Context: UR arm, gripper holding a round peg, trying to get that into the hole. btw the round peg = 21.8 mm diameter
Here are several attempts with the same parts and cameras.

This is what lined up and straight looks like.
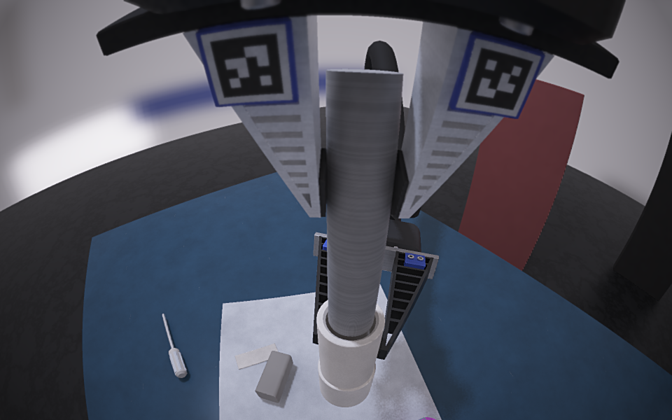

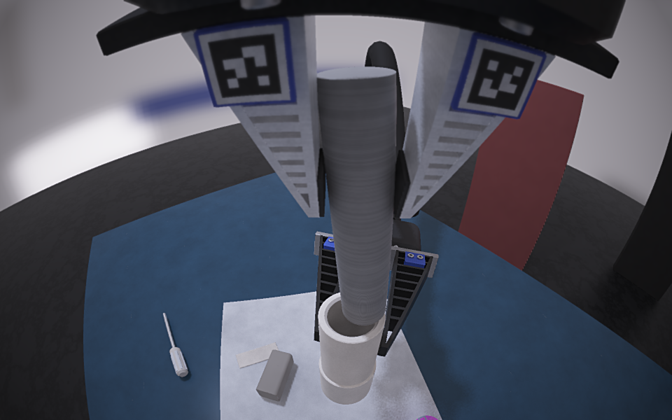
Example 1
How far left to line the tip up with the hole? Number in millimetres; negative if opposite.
5.4
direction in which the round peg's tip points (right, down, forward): [0.08, 0.80, 0.60]

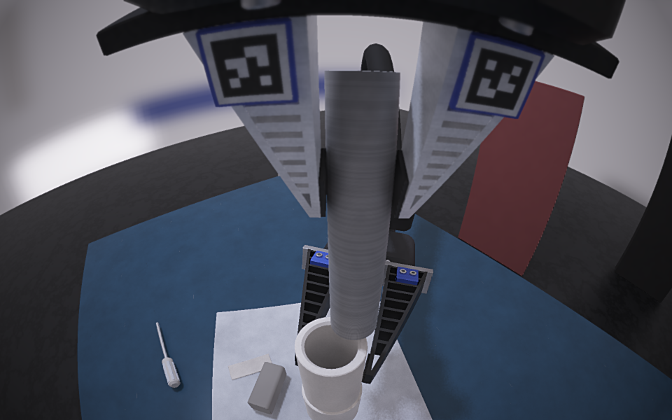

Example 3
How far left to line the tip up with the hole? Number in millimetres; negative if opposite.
9.9
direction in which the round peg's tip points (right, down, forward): [0.01, 0.87, 0.48]

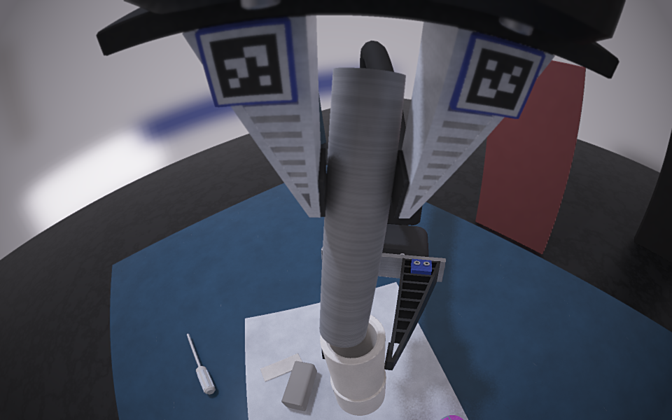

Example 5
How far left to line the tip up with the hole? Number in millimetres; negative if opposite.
-4.0
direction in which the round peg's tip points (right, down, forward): [-0.06, 0.91, 0.42]

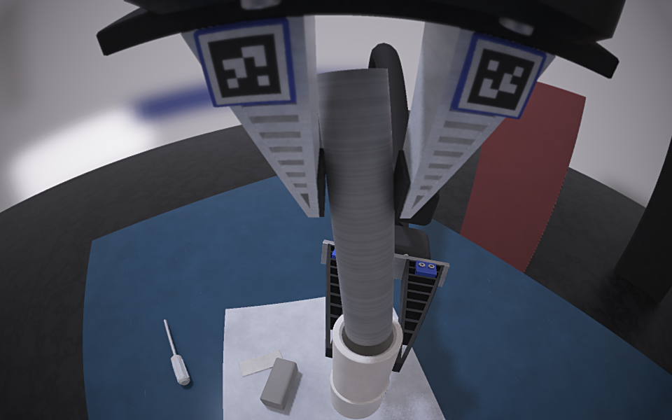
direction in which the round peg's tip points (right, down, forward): [0.10, 0.90, 0.43]

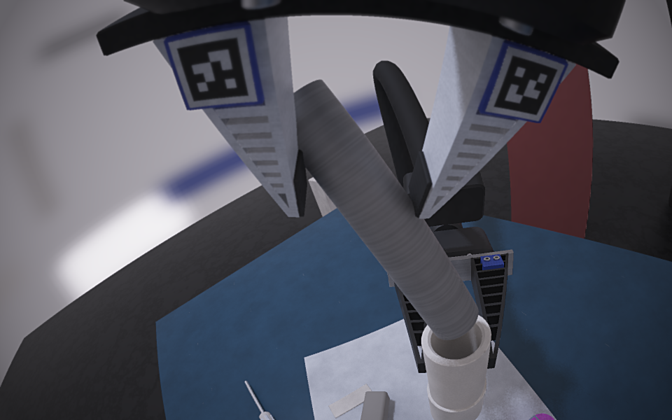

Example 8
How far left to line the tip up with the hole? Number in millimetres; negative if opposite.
0.0
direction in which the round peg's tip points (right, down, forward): [0.60, 0.78, 0.19]

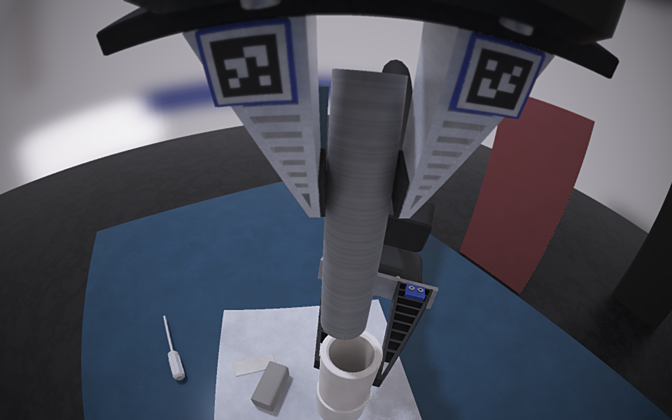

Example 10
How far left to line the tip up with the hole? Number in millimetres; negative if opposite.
-6.6
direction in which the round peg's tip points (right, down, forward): [-0.06, 0.87, 0.49]

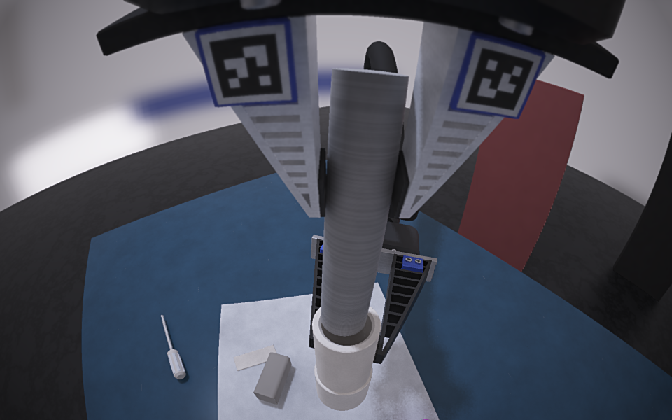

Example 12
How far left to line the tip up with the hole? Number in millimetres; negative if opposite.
-1.7
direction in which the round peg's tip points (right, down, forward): [-0.06, 0.85, 0.52]
